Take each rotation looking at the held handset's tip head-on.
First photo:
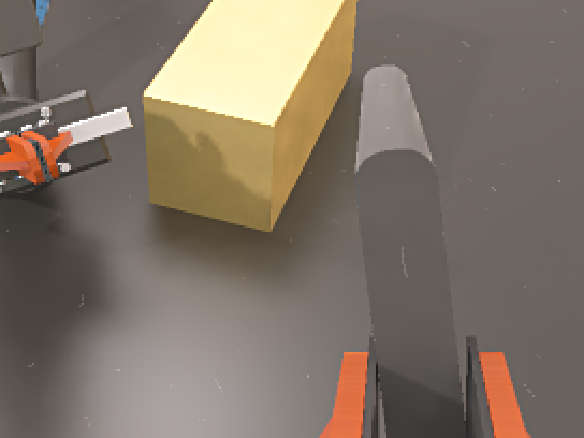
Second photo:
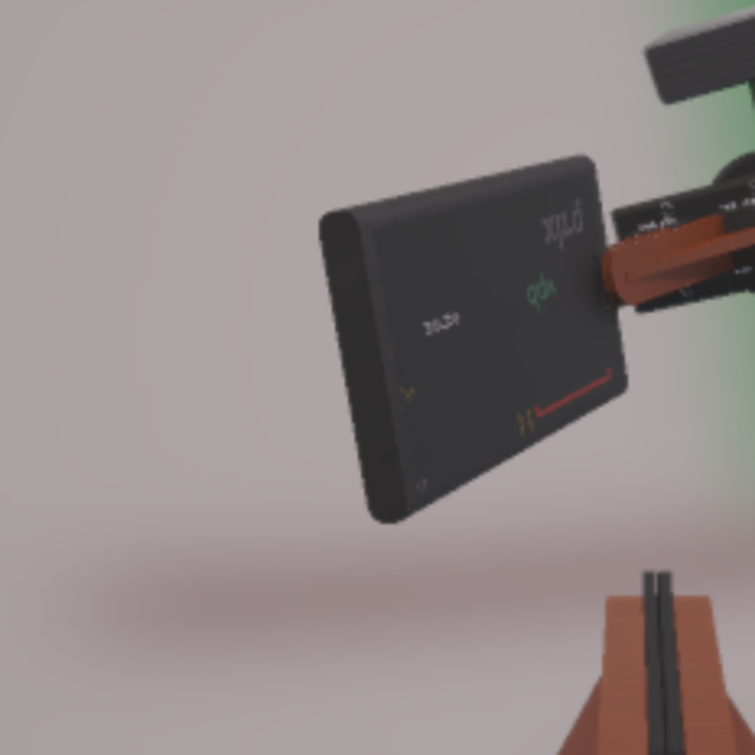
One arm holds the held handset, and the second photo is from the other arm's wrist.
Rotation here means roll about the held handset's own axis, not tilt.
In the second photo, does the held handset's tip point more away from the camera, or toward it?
toward
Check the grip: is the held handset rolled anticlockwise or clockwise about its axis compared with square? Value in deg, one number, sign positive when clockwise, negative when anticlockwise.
7
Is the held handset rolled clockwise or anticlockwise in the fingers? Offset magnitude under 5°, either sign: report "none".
clockwise
